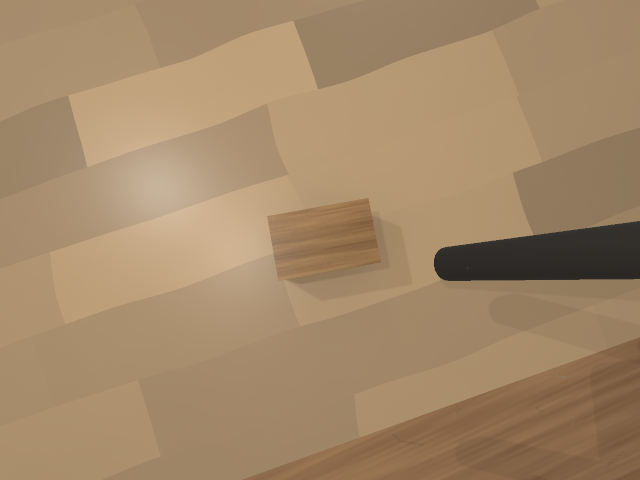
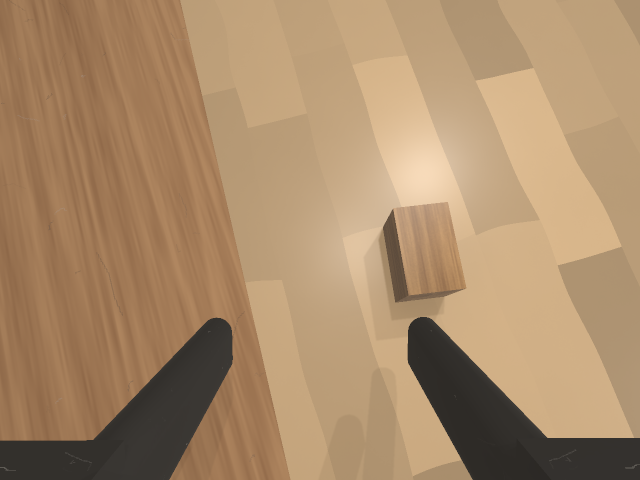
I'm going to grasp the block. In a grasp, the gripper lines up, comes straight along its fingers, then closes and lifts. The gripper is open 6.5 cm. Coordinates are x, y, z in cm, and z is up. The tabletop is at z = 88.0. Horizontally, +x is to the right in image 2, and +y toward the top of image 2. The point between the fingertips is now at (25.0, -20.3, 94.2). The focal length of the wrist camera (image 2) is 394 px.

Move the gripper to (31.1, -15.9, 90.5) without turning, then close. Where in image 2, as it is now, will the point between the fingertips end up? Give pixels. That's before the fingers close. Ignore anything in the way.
(443, 251)

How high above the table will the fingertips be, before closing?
2.5 cm

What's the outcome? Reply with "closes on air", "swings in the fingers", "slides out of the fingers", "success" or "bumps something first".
success
